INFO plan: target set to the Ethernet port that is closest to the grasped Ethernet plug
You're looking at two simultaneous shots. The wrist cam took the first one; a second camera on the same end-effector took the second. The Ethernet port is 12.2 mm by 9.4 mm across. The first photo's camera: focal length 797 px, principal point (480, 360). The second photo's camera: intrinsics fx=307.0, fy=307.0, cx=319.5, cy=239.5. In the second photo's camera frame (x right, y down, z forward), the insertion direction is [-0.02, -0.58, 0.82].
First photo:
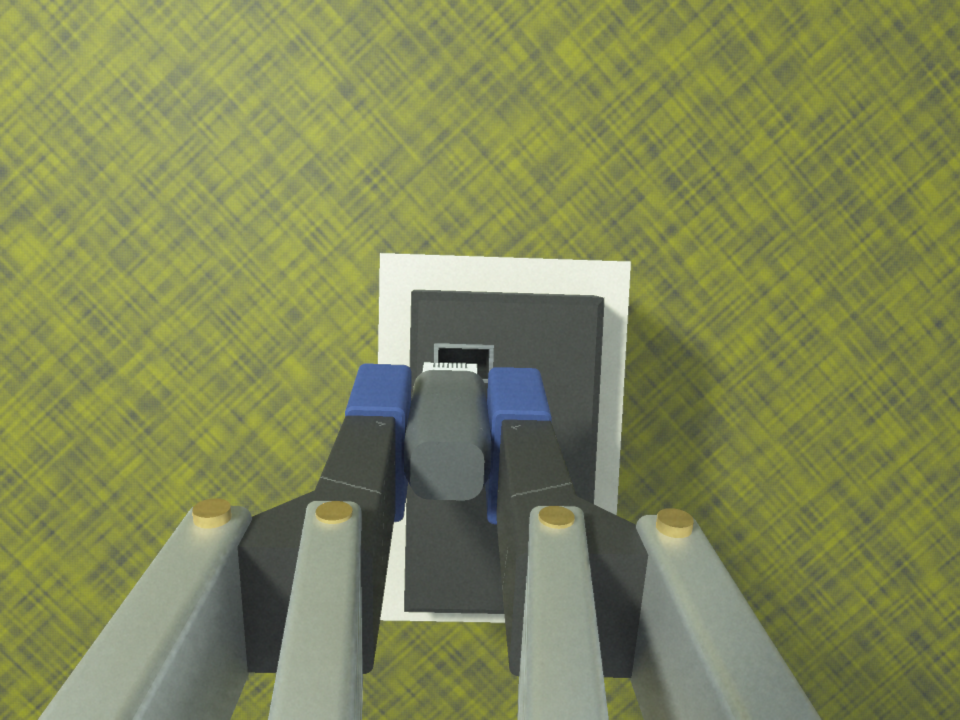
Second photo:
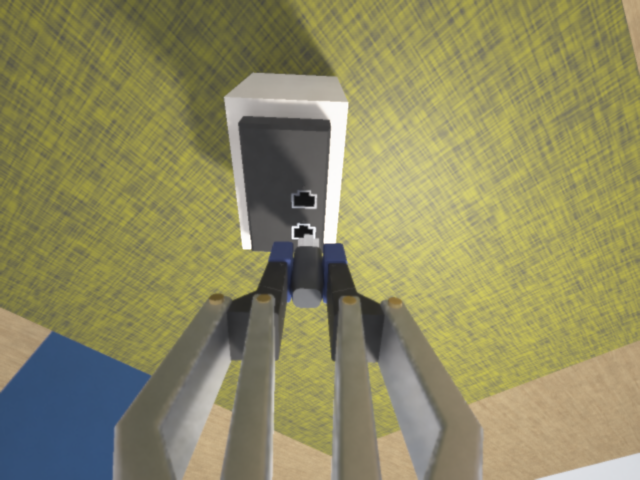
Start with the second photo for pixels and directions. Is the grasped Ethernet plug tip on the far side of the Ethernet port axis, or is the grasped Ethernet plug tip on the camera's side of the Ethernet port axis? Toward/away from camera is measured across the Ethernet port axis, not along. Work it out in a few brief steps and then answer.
Tip at (308, 243), Ethernet port at (303, 233)
Gap along the axis ≈ 12.5 mm
Pushed straight in, it lands at (308, 231)
Its miss has a component of 2.3 px towards the camera
Scale that way ≈ 1.36 px/mm
Offset = 2.3 / 1.36 = 1.7 mm
Answer: camera's side
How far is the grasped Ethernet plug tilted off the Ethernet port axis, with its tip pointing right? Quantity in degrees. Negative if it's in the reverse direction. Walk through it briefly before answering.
Tip at (308, 243)
50 mm back along its center line: (306, 296)
If it were straight, that would be at (307, 309)
The difference has a component of 0.6 px left
At about 2.29 px/mm, that's 0.6 / 2.29 = 0.3 mm
Its back end leans asin(0.3 / 50) = 0° that way
Answer: 0
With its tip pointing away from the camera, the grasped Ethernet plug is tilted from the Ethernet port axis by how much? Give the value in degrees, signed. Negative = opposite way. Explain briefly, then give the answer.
Tip at (308, 243)
50 mm back along its center line: (306, 296)
If it were straight, that would be at (307, 309)
The difference has a component of 12.2 px towards the camera
At about 1.59 px/mm, that's 12.2 / 1.59 = 7.7 mm
Its back end leans asin(7.7 / 50) = 9° that way, so its tip points away from the camera
Answer: 9
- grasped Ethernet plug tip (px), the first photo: (449, 377)
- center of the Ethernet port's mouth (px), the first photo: (463, 363)
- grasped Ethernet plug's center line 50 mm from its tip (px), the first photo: (447, 467)
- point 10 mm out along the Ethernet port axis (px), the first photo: (463, 368)
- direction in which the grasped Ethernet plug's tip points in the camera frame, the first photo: [-0.03, -0.27, 0.96]
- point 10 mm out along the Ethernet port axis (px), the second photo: (303, 242)
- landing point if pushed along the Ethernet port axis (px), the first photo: (450, 369)
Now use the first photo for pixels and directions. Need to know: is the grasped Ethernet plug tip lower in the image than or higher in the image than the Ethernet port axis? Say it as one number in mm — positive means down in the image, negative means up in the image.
1.5
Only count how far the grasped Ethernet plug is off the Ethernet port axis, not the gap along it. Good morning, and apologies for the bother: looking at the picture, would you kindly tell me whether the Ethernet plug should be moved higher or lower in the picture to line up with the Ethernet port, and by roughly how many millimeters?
Higher, by 1.5 mm
